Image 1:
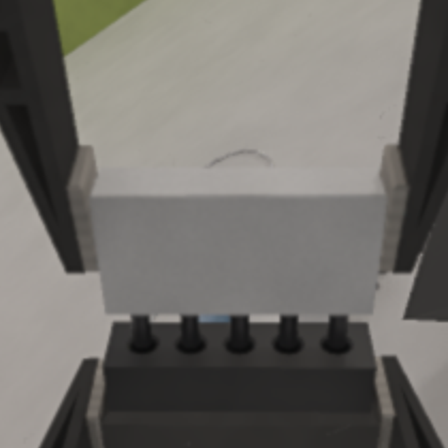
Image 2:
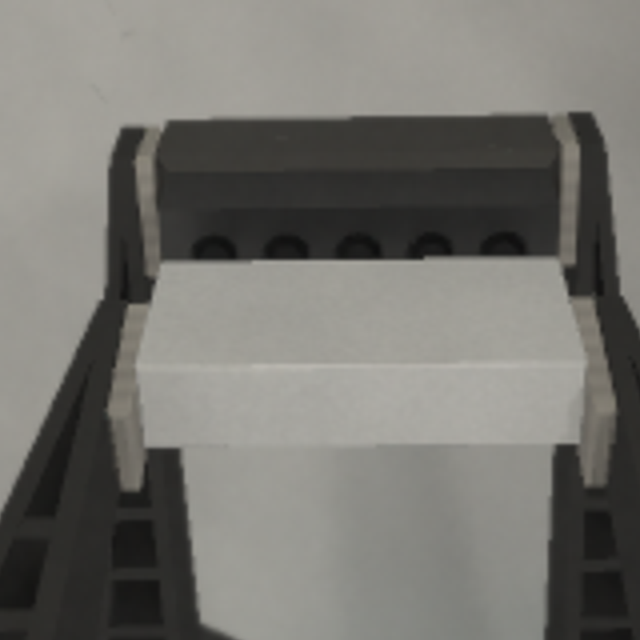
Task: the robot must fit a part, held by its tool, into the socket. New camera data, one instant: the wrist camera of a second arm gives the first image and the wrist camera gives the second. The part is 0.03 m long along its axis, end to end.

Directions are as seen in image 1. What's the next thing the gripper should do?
It's lined up and straight, so push it straight in.
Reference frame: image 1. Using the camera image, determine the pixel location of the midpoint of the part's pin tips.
(239, 342)
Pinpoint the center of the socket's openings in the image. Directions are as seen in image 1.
(239, 343)
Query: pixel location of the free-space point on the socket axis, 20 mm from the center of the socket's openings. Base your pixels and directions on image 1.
(238, 240)
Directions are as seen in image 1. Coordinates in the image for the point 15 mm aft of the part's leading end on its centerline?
(238, 266)
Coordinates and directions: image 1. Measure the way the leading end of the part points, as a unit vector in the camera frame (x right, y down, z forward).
[0.01, 0.80, 0.59]
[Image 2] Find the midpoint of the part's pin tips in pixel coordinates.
(358, 256)
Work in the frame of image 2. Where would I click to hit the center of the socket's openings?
(358, 255)
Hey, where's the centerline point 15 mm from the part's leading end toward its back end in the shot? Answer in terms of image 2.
(359, 326)
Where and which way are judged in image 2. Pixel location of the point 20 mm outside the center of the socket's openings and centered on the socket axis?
(360, 350)
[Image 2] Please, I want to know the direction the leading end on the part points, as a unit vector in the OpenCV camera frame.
[0.02, -0.44, 0.90]
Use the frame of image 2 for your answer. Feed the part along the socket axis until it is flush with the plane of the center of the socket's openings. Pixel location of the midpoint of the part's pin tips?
(358, 255)
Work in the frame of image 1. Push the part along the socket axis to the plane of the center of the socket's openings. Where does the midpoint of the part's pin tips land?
(239, 343)
